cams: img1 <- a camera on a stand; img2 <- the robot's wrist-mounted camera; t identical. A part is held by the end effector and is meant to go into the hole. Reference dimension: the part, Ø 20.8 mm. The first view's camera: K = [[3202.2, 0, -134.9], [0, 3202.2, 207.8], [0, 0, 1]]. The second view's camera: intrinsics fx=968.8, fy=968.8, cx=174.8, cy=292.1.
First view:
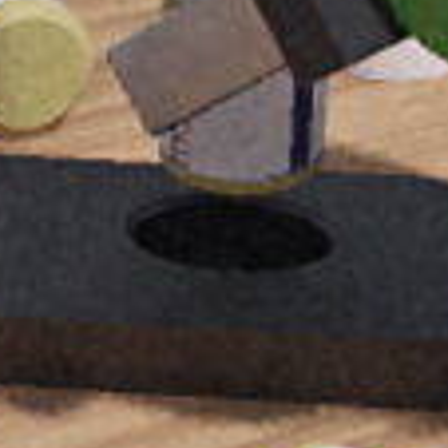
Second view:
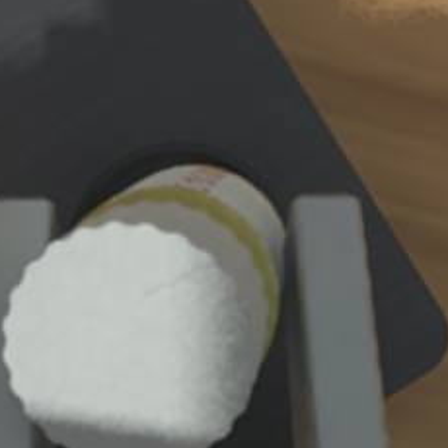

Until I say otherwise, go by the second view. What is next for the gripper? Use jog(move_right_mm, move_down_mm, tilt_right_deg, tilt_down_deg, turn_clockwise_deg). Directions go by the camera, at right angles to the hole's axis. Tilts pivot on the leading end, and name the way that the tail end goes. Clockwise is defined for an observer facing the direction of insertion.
jog(-2.1, 0.7, 10, -5, 0)
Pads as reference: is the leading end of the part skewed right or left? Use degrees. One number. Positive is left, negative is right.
-9.6
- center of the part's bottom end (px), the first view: (240, 164)
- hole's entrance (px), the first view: (231, 230)
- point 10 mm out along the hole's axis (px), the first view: (236, 156)
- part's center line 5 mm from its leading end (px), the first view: (241, 129)
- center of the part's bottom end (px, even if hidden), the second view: (198, 255)
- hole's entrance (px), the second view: (179, 253)
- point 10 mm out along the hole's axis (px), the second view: (180, 262)
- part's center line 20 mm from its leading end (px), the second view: (168, 295)
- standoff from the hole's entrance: 8.3 mm
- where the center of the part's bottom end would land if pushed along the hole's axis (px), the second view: (196, 247)
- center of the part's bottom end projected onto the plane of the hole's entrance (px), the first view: (236, 224)
